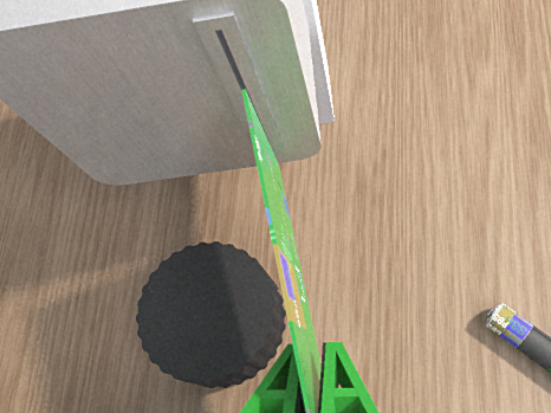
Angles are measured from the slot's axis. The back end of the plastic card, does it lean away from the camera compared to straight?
Yes

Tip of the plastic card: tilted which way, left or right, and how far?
7° to the left

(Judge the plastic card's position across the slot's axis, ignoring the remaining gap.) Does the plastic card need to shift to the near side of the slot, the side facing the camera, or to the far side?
near

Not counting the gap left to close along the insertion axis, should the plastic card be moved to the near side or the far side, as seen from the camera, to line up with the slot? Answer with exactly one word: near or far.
near

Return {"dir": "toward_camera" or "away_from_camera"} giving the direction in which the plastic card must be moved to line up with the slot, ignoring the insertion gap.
{"dir": "toward_camera"}

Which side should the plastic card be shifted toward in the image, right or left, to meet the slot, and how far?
Left, 4 mm

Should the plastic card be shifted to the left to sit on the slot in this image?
Yes
